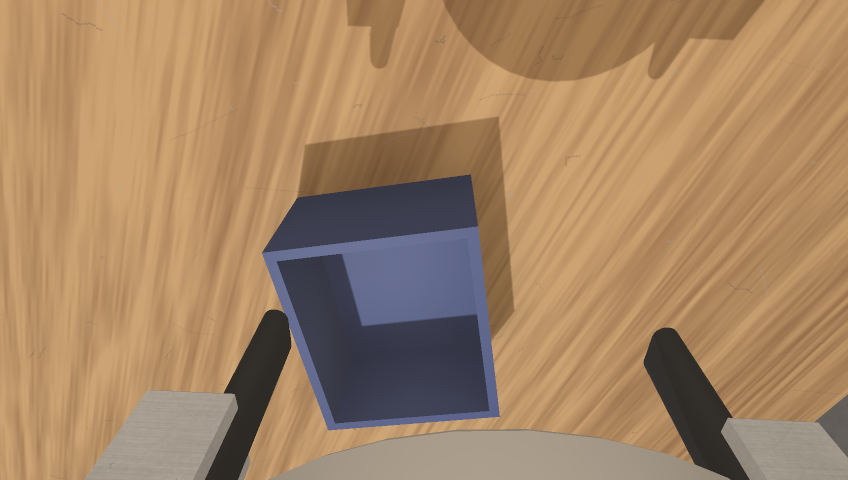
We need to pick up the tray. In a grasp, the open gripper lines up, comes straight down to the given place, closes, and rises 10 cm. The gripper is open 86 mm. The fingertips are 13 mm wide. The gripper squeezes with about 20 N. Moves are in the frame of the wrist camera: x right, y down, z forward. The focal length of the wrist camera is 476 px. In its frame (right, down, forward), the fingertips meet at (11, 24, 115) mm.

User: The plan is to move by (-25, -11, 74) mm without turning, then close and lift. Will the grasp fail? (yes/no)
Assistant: no
